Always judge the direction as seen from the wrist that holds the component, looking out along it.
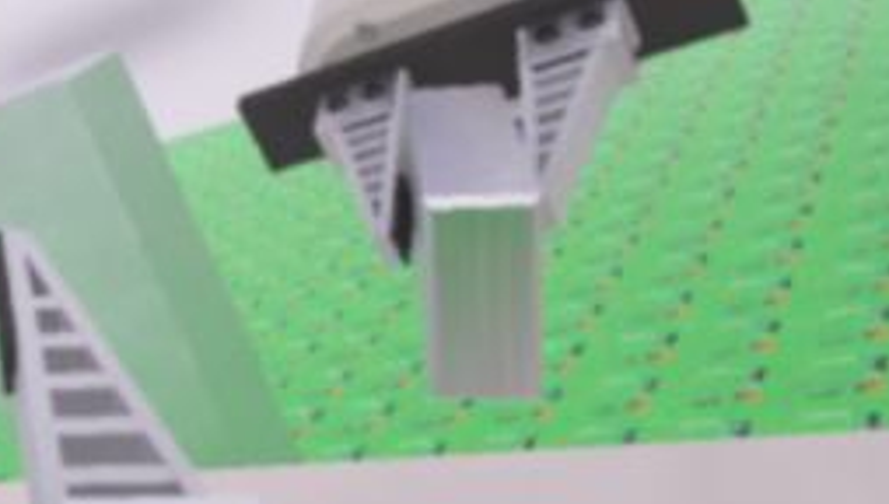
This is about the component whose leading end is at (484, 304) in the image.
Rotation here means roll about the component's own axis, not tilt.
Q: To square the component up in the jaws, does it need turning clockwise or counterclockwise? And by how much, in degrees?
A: 19° clockwise
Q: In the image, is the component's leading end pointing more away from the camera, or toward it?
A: toward
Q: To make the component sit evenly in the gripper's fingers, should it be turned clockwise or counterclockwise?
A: clockwise
